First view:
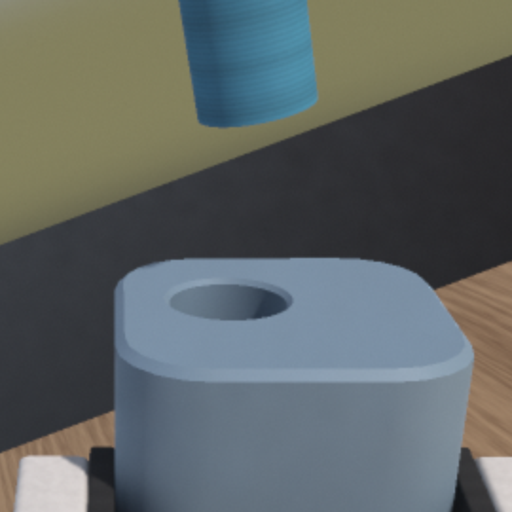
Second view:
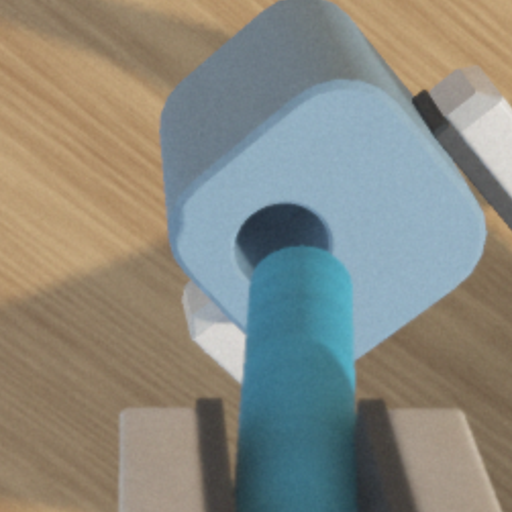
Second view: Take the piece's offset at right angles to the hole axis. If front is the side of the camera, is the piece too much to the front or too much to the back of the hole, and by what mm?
Too much to the front, 2.7 mm.

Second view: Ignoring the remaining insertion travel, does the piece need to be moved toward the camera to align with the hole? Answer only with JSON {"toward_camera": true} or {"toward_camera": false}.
{"toward_camera": false}

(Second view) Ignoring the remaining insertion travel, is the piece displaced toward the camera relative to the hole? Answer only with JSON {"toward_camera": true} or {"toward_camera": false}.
{"toward_camera": true}

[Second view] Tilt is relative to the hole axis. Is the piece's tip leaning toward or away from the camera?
It's leaning toward the camera.

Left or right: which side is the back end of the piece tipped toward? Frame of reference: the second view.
Left

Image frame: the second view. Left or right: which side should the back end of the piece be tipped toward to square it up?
Right

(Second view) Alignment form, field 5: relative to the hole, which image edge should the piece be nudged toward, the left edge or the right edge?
Left edge
